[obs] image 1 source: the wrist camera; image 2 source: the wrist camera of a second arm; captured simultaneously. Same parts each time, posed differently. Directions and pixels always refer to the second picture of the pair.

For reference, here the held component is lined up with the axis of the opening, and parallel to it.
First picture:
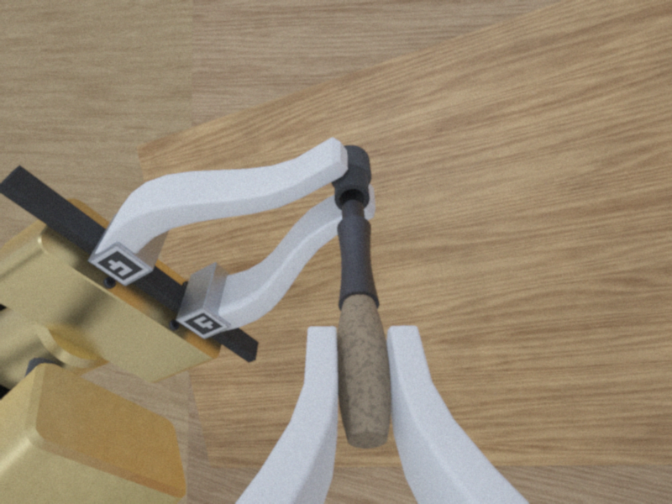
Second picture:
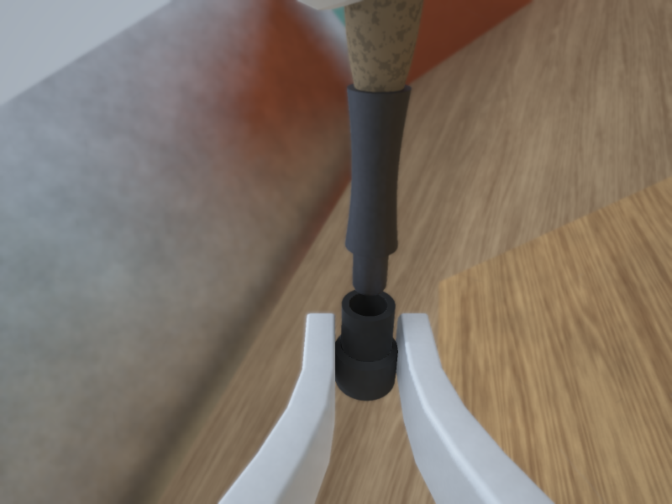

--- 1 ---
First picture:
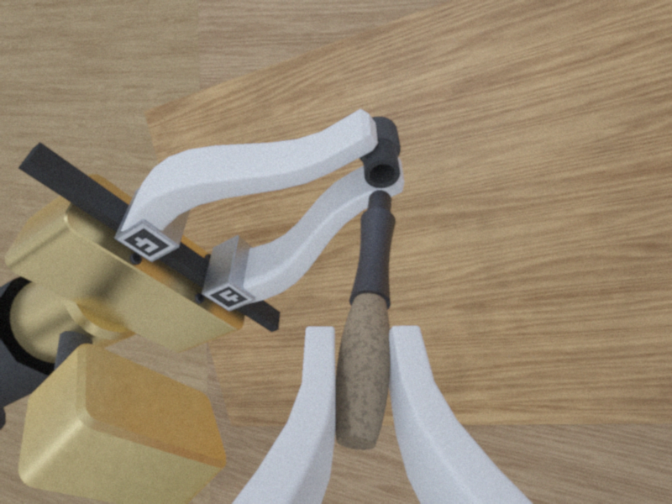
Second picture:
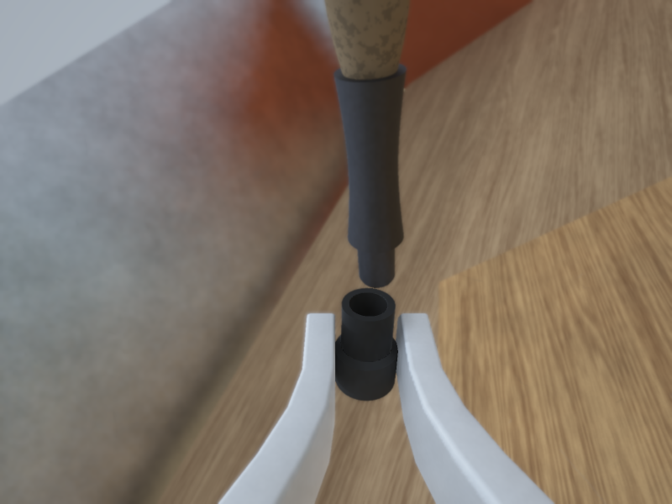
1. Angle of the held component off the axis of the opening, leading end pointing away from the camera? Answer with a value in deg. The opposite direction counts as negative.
+7
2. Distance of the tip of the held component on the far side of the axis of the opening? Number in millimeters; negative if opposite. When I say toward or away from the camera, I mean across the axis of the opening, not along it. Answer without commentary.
-2
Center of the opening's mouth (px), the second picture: (368, 303)

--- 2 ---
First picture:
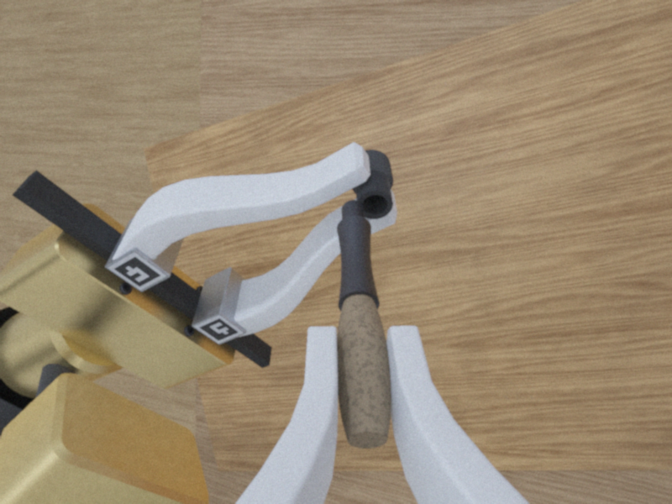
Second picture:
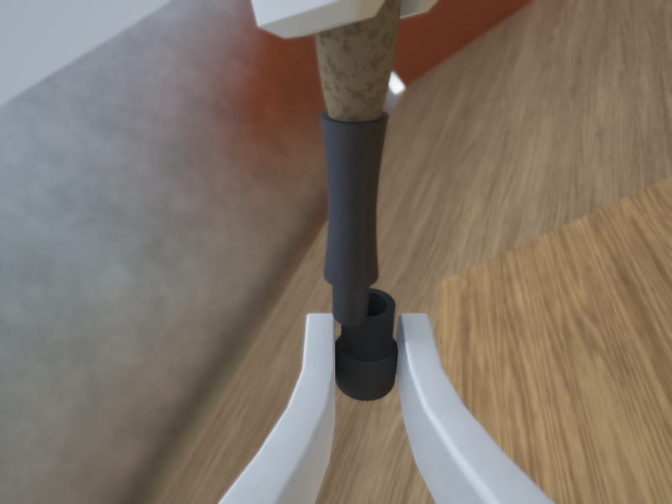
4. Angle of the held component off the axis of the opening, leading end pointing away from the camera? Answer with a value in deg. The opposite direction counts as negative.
0
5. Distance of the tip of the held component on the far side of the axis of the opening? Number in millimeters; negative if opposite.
-6
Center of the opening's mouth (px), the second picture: (368, 303)

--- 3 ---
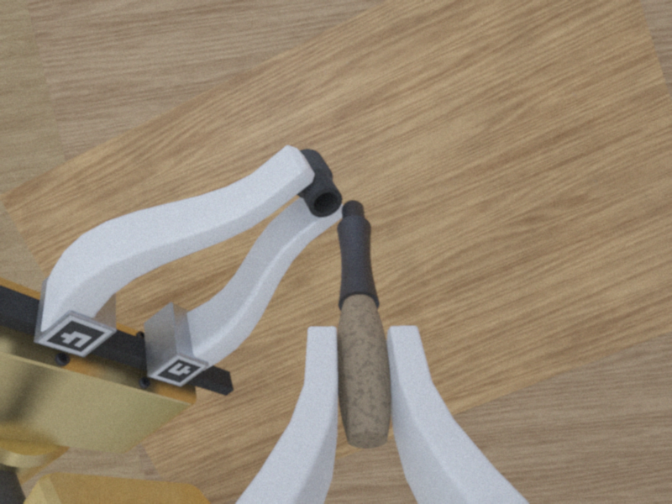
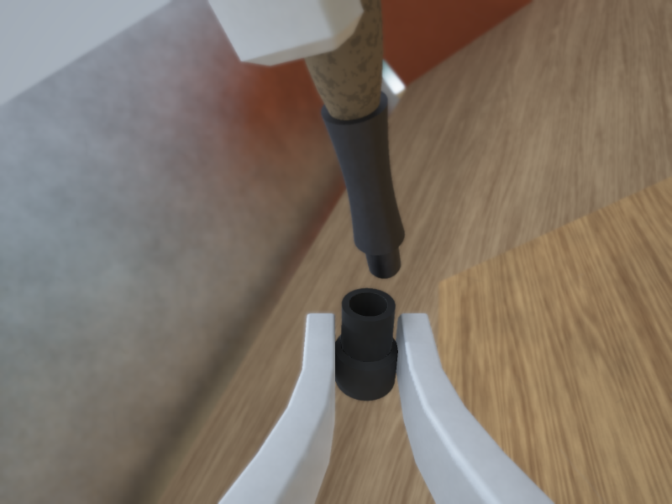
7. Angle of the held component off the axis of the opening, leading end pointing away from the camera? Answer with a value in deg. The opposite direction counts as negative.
+18
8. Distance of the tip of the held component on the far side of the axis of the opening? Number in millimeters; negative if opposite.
+7
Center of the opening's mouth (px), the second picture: (368, 303)

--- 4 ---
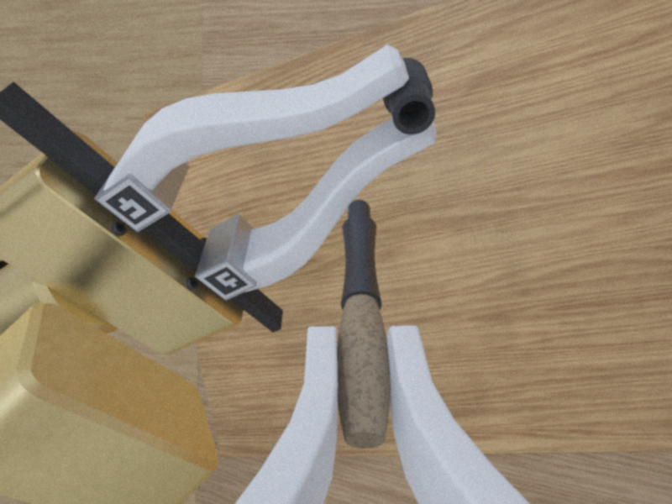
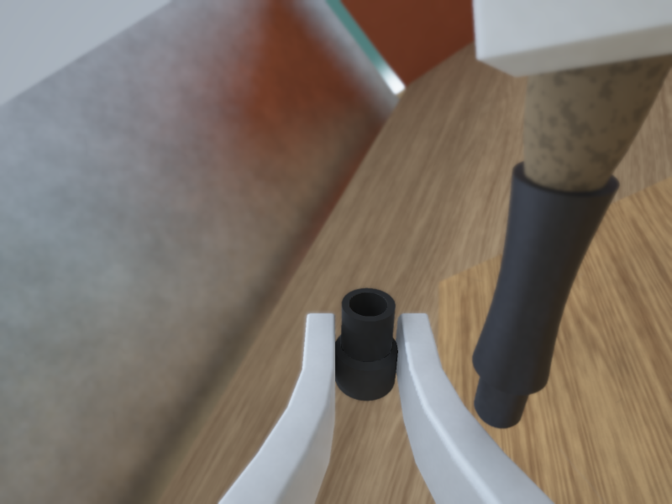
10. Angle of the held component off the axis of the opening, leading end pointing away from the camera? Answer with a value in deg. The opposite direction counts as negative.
+2
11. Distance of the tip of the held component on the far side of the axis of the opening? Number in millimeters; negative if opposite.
-23
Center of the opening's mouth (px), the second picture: (368, 303)

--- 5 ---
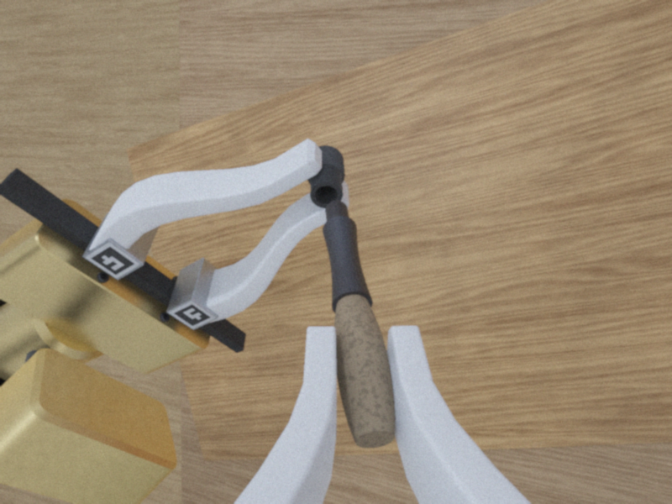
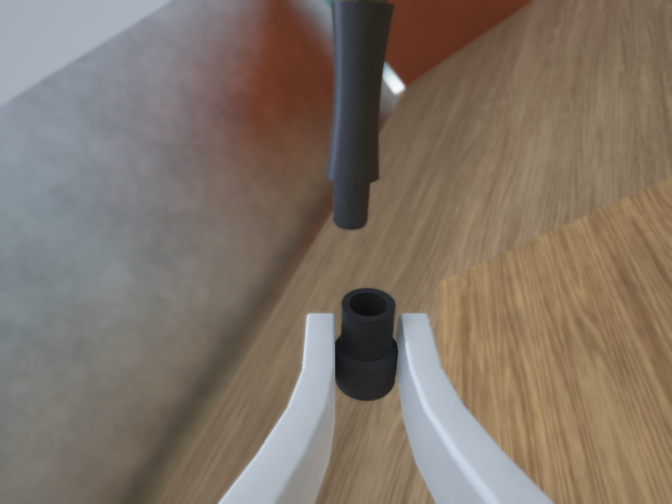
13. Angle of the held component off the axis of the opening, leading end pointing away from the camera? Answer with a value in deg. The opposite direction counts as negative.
-4
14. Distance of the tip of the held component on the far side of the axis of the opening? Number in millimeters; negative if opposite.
+6
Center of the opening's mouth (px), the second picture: (368, 303)
